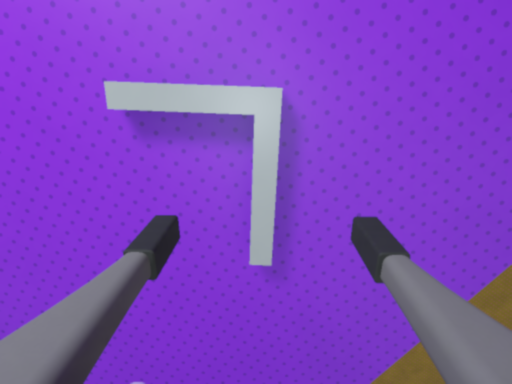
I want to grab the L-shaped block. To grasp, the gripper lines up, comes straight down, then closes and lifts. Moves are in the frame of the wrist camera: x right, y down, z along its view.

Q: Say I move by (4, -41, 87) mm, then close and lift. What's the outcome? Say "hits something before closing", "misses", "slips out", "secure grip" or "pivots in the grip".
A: misses

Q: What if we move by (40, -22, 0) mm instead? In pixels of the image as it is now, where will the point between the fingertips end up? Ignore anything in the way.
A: (363, 175)

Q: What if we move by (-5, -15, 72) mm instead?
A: (253, 191)
